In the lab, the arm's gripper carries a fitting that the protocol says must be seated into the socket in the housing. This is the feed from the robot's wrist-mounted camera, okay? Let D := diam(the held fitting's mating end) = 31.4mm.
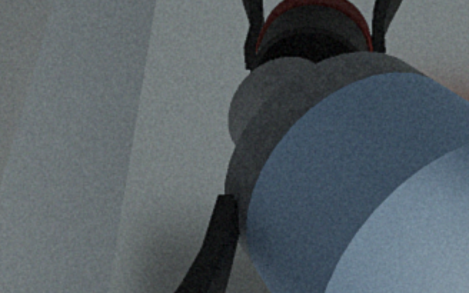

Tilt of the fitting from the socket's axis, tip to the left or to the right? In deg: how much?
32 degrees left
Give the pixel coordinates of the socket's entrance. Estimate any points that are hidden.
(309, 85)
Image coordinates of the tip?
(279, 107)
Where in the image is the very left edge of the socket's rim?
(255, 73)
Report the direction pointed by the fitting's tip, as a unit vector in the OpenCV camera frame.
[-0.50, -0.40, 0.76]
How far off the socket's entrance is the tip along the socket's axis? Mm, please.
17.9 mm
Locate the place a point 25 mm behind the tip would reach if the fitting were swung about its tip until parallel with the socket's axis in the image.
(268, 151)
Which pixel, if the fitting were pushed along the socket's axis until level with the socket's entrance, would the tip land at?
(285, 83)
